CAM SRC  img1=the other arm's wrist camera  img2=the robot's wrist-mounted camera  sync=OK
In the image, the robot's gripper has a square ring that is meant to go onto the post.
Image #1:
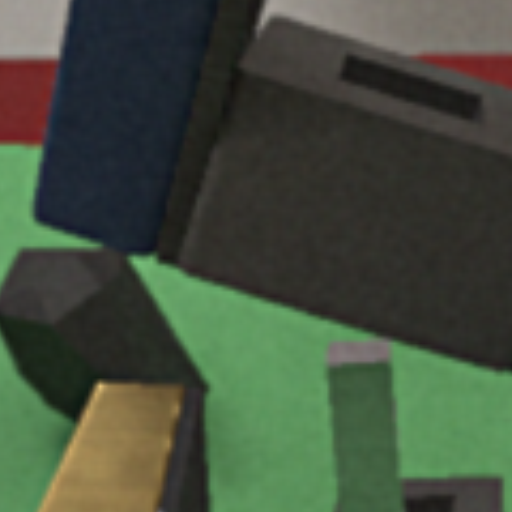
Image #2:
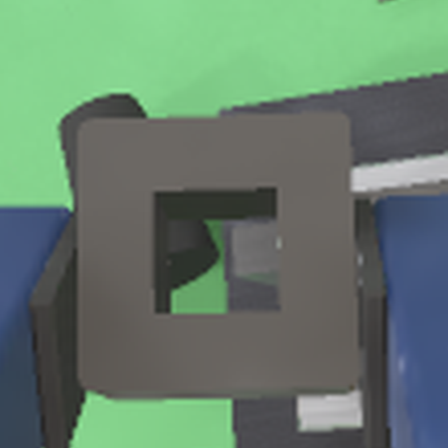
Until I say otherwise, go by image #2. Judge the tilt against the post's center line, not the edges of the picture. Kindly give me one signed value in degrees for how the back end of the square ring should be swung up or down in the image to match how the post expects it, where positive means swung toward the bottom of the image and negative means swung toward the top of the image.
+7°

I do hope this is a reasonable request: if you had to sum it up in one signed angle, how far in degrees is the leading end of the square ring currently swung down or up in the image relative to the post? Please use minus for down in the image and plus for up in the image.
-7°

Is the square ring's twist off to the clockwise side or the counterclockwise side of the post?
clockwise

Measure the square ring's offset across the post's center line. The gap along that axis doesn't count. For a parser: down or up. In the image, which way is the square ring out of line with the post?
down

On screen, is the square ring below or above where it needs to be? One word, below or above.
below

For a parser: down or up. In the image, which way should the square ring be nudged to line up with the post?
up

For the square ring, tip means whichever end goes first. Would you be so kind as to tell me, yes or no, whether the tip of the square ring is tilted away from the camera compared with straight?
Yes

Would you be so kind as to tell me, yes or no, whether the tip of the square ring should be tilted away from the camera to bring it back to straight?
No

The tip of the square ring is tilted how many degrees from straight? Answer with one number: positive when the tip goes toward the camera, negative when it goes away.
-20°

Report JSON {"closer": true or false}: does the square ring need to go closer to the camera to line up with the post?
{"closer": false}

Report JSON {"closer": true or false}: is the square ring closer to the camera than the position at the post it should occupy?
{"closer": true}
